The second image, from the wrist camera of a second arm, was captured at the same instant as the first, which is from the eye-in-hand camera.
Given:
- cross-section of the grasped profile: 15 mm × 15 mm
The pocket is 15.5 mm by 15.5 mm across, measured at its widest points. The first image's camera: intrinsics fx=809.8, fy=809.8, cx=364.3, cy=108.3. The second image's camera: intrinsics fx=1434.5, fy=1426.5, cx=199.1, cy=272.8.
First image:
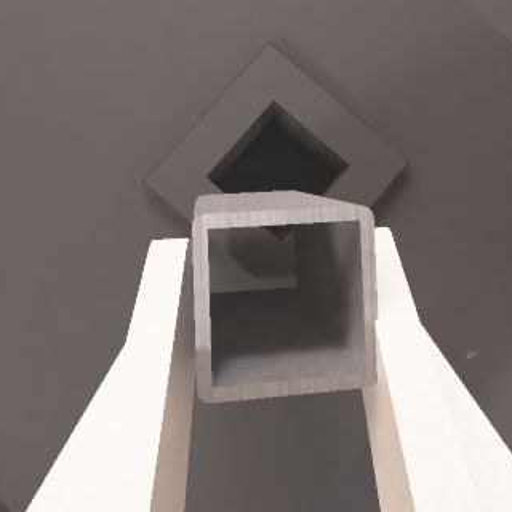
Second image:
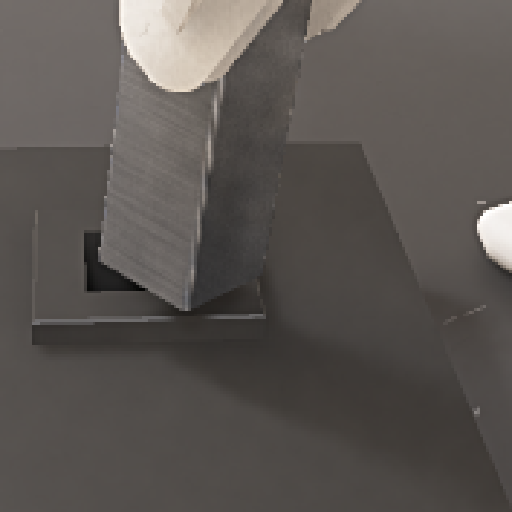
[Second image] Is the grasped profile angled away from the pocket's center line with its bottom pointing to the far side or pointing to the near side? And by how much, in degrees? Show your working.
Bottom at [181, 265]
20 mm back along its center line: [203, 119]
If it were straight, that would be at [184, 118]
The difference has a component of 0.1 px to the near side
At about 3.62 px/mm, that's 0.1 / 3.62 = 0.0 mm
Its tail end leans asin(0.0 / 20) = 0° that way
=> 0 degrees

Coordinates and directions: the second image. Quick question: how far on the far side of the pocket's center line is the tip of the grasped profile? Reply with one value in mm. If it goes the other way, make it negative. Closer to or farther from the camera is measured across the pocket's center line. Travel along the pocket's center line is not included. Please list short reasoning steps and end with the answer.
Bottom at [181, 265], pocket at [143, 259]
Gap along the axis ≈ 5.4 mm
Pushed straight in, it lands at [180, 302]
Its miss has a component of 43.2 px to the near side
Scale that way ≈ 4.03 px/mm
Offset = 43.2 / 4.03 = 10.7 mm
=> -10.7

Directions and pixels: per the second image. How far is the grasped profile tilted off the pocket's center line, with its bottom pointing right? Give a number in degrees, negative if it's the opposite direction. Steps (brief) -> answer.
Bottom at [181, 265]
20 mm back along its center line: [203, 119]
If it were straight, that would be at [184, 118]
The difference has a component of 18.8 px right
At about 8.63 px/mm, that's 18.8 / 8.63 = 2.2 mm
Its tail end leans asin(2.2 / 20) = 6° that way, so its bottom points left
=> -6
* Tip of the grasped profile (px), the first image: [250, 245]
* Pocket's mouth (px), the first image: [278, 171]
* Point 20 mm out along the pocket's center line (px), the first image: [281, 159]
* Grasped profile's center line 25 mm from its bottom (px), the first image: [263, 265]
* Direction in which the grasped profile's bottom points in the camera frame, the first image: [-0.20, 0.07, 0.98]
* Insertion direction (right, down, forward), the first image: [-0.12, 0.15, 0.98]
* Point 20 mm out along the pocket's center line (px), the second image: [144, 121]
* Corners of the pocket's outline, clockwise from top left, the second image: [83, 231], [197, 229], [208, 288], [85, 291]
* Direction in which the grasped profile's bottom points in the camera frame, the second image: [-0.13, 0.85, 0.51]
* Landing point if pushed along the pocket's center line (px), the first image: [251, 245]

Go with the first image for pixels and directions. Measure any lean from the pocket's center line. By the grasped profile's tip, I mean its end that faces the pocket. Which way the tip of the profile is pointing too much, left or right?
It points too much to the left.

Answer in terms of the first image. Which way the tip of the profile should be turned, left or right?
It should be turned to the right.
